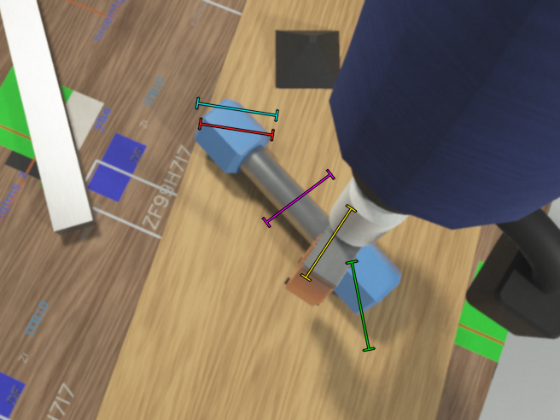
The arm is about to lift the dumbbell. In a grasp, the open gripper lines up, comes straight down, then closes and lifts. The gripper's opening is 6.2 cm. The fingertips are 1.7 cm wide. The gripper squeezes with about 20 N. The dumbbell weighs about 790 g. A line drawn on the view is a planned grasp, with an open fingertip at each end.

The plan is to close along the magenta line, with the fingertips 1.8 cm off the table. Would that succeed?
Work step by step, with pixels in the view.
Open fingertips: (266, 222) and (330, 174)
Way in: clear.
The fingers overlap it by 1.4 cm from their tips.
Width at the pads: 2.4 cm
Once gripped, the pads press on it head-on.
Weight: about 790 g
Center of mass: (294, 203), 0.2 cm horizontally from the middle of where it's gripped
The pads can hold that.
Answer: Yes
